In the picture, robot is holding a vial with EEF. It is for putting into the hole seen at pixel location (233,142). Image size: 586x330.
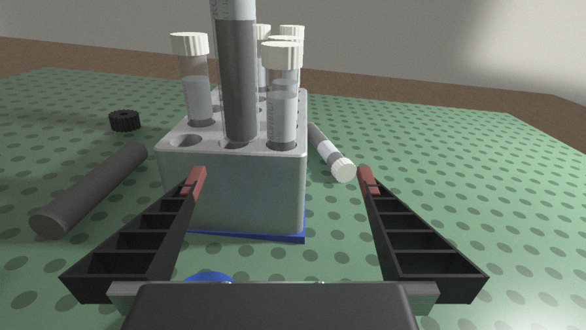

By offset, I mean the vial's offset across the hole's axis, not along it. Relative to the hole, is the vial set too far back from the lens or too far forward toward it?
Too far forward toward the lens, 41 mm.
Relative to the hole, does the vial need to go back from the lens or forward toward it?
Back from the lens, 41 mm.
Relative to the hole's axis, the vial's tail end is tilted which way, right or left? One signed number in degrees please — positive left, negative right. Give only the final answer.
0
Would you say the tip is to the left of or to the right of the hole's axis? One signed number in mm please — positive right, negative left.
6
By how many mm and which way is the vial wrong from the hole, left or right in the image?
6 mm right
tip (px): (241, 137)
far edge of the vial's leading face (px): (241, 130)
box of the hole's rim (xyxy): [217, 135, 249, 149]
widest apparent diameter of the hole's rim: 31 px
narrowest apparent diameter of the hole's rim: 13 px
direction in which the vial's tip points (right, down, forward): [-0.03, 0.86, 0.50]
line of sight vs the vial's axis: 65 degrees
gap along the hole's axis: 23 mm
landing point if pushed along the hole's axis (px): (244, 169)
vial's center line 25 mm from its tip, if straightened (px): (239, 95)
